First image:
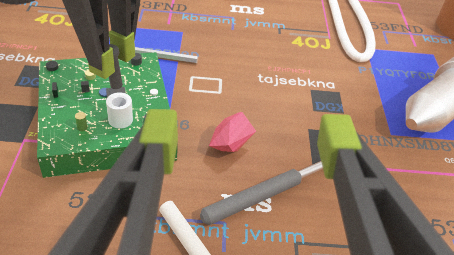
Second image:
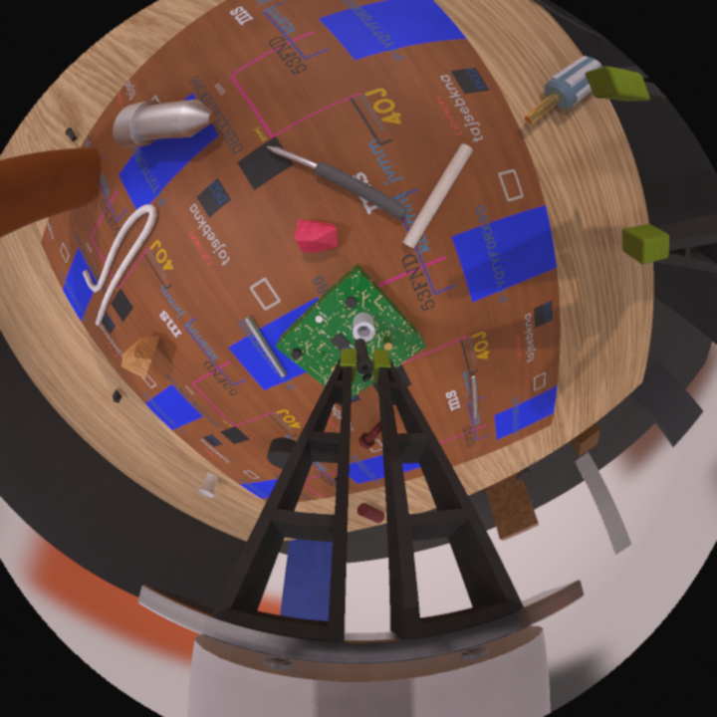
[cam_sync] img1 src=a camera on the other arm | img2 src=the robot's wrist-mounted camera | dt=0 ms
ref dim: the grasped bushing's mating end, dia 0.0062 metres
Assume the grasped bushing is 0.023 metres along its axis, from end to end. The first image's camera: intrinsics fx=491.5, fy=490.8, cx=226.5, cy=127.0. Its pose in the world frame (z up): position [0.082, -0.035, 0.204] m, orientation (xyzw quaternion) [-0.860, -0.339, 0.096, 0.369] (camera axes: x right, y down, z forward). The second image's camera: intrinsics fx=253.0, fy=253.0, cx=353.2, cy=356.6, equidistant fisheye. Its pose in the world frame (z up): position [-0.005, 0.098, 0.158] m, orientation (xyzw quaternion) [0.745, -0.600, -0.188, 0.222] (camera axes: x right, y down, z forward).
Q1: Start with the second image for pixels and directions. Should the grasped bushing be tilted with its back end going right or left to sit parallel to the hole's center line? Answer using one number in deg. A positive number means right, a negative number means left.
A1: -6

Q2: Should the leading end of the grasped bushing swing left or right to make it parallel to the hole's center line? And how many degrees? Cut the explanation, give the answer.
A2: 6° right

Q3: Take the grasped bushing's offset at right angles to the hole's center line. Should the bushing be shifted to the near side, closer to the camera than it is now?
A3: Yes
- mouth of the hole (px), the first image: (118, 100)
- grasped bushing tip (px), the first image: (116, 84)
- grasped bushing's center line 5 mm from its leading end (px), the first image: (115, 77)
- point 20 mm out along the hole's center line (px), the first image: (116, 70)
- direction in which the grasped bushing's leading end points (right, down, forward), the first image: [-0.04, 0.64, 0.77]
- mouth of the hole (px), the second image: (363, 332)
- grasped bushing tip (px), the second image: (359, 343)
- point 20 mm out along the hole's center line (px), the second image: (364, 350)
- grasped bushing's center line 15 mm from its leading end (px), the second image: (363, 358)
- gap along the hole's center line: 7.8 mm
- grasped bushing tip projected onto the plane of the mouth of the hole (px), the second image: (359, 336)
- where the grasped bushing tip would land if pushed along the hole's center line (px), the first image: (117, 96)

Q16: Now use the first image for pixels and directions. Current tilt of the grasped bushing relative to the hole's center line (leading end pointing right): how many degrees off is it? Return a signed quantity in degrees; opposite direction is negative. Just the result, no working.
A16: 4
